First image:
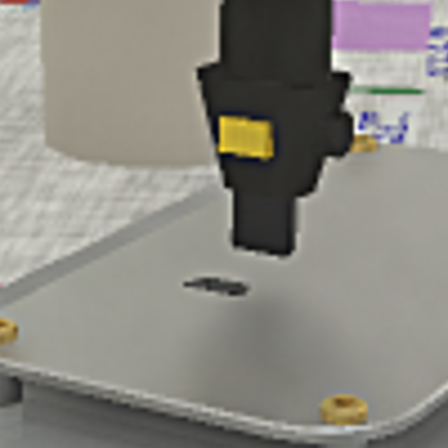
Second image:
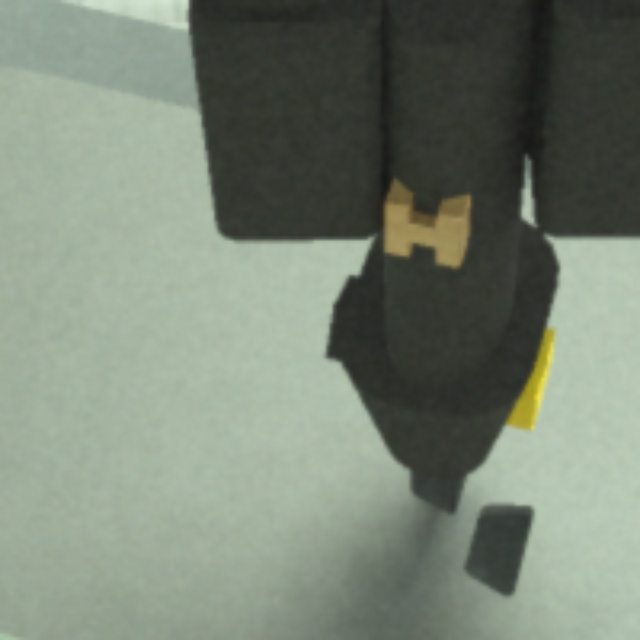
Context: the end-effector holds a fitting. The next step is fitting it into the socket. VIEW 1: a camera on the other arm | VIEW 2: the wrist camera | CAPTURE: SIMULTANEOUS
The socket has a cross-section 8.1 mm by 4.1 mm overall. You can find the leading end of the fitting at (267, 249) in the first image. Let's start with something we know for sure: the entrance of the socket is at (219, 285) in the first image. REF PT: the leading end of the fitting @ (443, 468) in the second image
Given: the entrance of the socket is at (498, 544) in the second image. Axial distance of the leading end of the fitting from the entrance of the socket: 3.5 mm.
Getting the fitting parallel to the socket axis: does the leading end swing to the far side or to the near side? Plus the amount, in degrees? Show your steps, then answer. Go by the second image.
Leading end at (443, 468)
30 mm back along its center line: (454, 211)
If it were straight, that would be at (479, 217)
The difference has a component of 2.1 px to the far side
At about 12.52 px/mm, that's 2.1 / 12.52 = 0.2 mm
Its rear end leans asin(0.2 / 30) = 0° that way
So: 0 degrees
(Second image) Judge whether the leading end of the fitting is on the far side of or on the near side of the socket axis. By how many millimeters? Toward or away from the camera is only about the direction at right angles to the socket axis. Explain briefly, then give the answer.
The second image: leading end at (443, 468), socket at (498, 544)
The first image: leading end at (267, 249), socket at (219, 285)
Let g be the gap along the axis, d the offset away from the second image's camera, and s the offset to the right in the second image
s ≈ -5.1 mm
In the second image it looks 4.7 mm out along the axis: 0.48 g + 0.88 d + 0.04 s = 4.7
In the first image it looks 4.3 mm out along the axis: 0.94 g - 0.15 d - 0.3 s = 4.3
Solving: g = 3.5 mm, d = 3.6 mm
So: Far side, 3.6 mm
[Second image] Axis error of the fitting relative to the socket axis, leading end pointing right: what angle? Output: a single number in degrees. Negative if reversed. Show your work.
Leading end at (443, 468)
30 mm back along its center line: (454, 211)
If it were straight, that would be at (479, 217)
The difference has a component of 25.6 px left
At about 16.31 px/mm, that's 25.6 / 16.31 = 1.6 mm
Its rear end leans asin(1.6 / 30) = 3° that way, so its leading end points right
So: +3
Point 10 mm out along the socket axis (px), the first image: (219, 203)
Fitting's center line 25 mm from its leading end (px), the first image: (275, 34)
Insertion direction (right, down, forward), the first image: [0.01, 0.91, 0.42]
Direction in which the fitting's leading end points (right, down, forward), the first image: [-0.01, 0.92, 0.38]
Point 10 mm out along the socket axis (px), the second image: (512, 478)
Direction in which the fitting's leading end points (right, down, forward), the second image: [0.01, 0.61, 0.79]
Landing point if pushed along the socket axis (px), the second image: (440, 491)
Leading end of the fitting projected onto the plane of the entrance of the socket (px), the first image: (266, 277)
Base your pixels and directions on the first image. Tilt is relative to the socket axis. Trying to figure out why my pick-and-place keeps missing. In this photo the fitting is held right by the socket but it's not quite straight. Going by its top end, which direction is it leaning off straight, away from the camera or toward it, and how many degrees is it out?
Away from the camera, 3°
